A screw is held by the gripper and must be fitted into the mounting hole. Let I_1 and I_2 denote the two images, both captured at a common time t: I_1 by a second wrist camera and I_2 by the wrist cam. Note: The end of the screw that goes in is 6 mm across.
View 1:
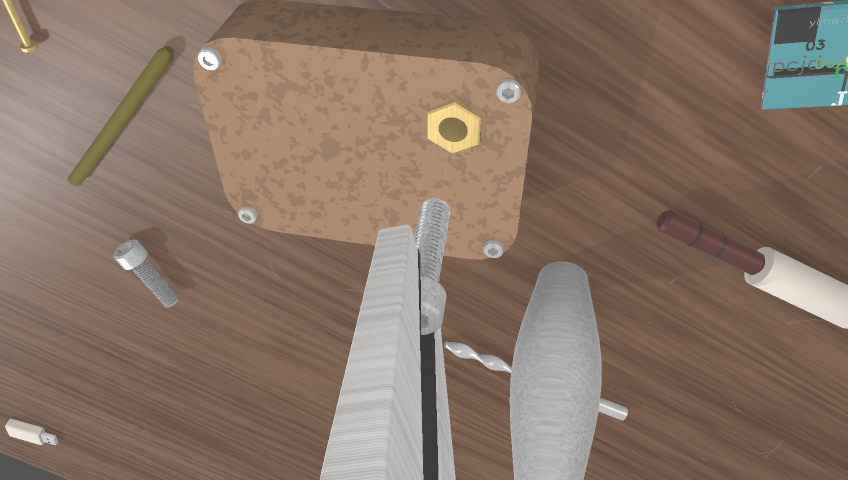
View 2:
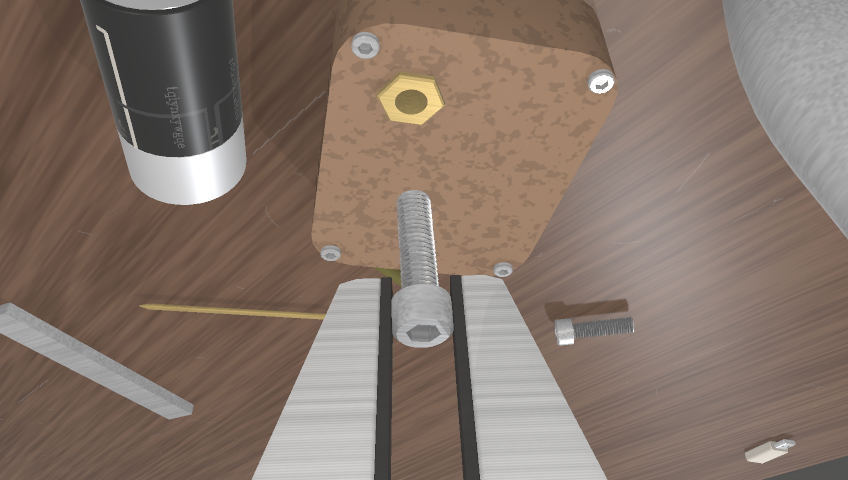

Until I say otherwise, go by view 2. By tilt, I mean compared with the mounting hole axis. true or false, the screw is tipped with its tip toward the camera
false
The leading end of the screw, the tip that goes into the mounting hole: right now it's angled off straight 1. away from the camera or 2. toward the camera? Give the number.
1
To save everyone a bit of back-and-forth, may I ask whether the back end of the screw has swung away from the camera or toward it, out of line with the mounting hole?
Toward
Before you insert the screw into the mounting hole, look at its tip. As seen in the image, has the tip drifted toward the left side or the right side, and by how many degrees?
The left side, 2 degrees
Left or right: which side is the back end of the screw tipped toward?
Right
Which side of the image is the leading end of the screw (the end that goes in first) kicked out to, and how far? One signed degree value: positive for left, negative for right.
2°
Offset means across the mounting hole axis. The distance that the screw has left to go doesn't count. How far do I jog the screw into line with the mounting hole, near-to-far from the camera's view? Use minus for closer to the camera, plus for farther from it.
+1 mm
